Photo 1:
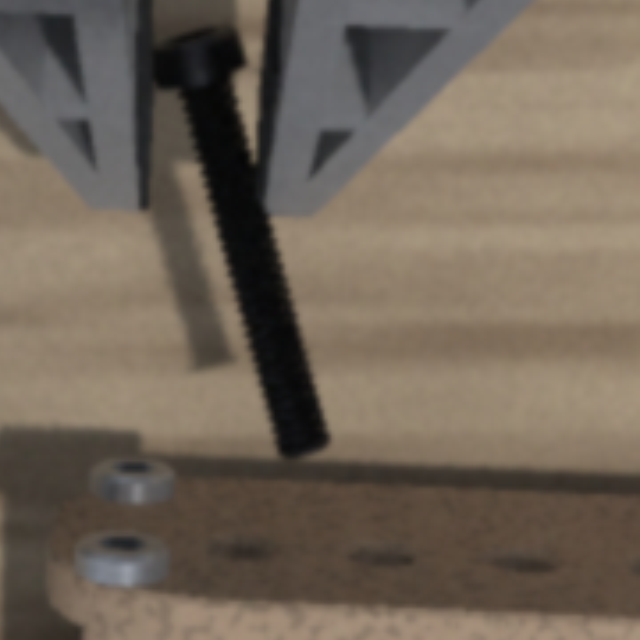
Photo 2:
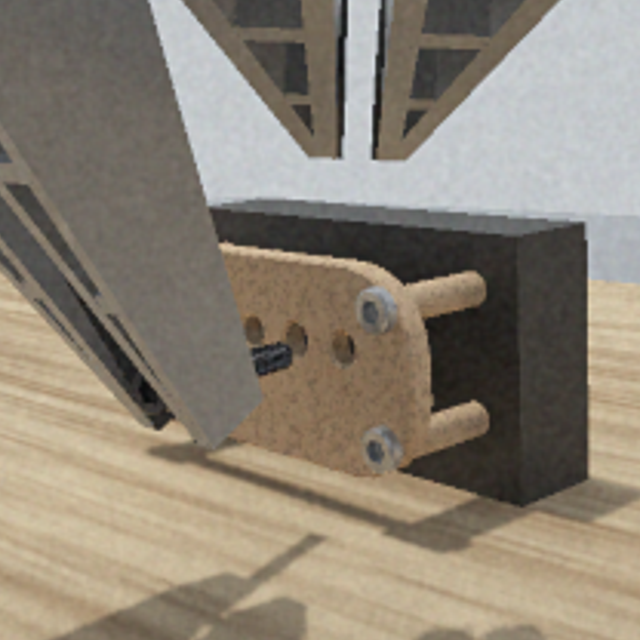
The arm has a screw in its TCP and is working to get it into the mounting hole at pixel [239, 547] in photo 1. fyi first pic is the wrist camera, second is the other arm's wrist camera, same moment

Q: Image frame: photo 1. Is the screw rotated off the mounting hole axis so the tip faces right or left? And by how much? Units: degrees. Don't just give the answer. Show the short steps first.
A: Tip at (304, 447)
20 mm back along its center line: (229, 175)
If it were straight, that would be at (320, 160)
The difference has a component of 89.8 px left
At about 14.96 px/mm, that's 89.8 / 14.96 = 6.0 mm
Its back end leans asin(6.0 / 20) = 17° that way, so its tip points right
So: 17 deg right

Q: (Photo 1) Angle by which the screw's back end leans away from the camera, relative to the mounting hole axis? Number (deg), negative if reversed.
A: -6

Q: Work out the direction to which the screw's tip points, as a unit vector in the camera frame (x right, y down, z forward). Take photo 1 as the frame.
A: [0.27, 0.91, 0.30]

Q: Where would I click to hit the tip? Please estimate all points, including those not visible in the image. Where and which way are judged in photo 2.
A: (281, 355)

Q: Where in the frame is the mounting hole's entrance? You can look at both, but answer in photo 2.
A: (341, 349)

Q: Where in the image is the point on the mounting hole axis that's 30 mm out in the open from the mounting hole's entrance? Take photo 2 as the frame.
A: (165, 393)

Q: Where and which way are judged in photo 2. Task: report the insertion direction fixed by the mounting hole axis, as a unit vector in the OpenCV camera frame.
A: [0.74, -0.14, 0.66]

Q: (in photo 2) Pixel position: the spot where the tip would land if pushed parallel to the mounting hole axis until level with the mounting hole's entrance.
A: (321, 346)

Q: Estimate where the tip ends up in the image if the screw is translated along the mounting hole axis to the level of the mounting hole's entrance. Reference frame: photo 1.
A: (298, 549)
